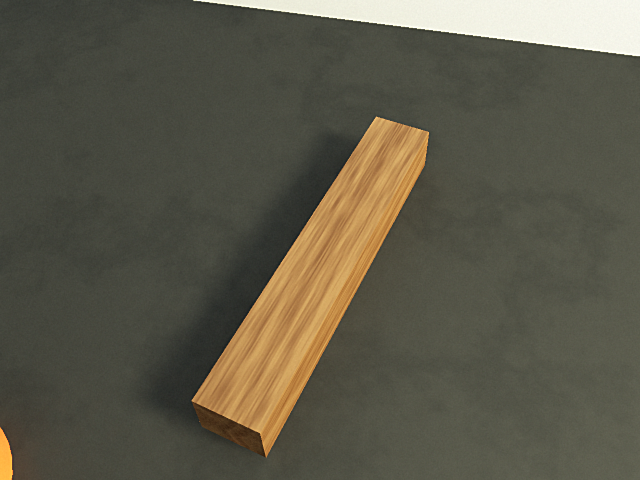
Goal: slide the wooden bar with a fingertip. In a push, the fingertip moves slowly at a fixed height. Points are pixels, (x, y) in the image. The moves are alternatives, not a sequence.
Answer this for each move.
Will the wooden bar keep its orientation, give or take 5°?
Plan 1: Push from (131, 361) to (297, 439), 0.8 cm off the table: No
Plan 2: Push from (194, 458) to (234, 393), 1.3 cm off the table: Yes
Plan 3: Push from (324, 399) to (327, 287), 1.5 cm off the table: No
